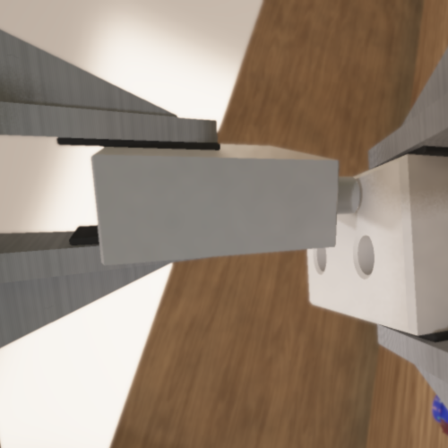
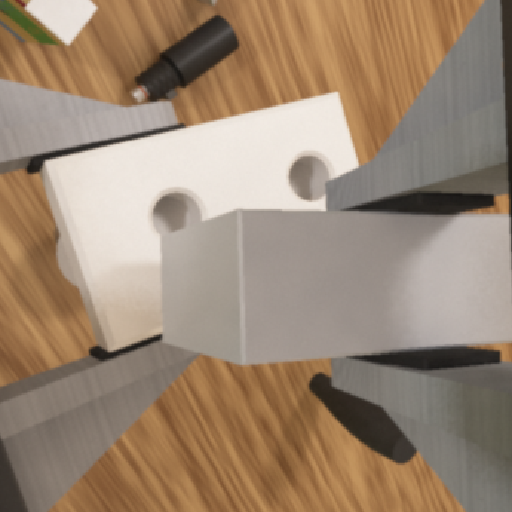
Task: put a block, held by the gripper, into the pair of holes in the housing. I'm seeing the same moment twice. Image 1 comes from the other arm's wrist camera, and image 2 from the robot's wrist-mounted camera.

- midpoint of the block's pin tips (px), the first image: (329, 186)
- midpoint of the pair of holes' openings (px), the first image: (338, 255)
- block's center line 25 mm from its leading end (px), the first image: (233, 187)
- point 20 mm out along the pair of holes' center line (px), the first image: (263, 260)
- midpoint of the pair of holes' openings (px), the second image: (248, 196)
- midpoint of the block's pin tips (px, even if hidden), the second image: (281, 285)
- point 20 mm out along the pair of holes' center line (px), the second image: (289, 184)
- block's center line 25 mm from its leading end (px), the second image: (339, 283)
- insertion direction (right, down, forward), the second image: [-0.44, 0.02, 0.90]
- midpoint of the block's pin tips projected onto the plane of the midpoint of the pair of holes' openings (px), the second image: (279, 285)
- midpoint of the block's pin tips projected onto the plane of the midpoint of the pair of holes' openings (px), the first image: (333, 186)
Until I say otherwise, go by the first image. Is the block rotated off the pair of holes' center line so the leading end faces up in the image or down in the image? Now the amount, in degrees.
up, 1°
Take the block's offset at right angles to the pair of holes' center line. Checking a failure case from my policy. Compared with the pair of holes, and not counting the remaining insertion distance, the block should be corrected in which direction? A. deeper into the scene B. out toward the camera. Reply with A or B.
B
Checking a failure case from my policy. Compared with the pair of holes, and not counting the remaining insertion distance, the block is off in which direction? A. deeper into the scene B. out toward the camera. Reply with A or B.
A
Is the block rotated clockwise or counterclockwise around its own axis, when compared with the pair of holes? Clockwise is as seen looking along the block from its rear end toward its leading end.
clockwise
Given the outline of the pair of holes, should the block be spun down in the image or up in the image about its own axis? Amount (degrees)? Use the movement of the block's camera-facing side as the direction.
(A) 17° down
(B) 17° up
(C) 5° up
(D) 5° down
B
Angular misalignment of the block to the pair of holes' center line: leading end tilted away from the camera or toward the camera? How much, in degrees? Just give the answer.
0°
